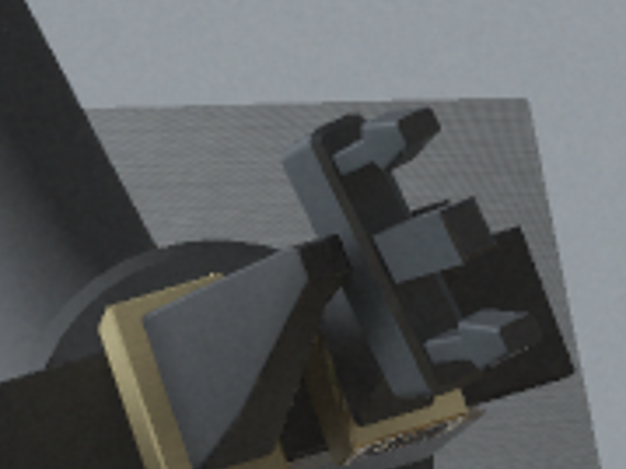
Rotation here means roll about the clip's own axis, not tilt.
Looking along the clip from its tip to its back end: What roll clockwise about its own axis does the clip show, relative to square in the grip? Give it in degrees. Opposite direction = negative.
-8.2
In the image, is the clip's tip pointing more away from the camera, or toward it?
toward
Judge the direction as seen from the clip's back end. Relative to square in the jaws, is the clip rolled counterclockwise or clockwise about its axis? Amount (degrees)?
clockwise, 8.2°
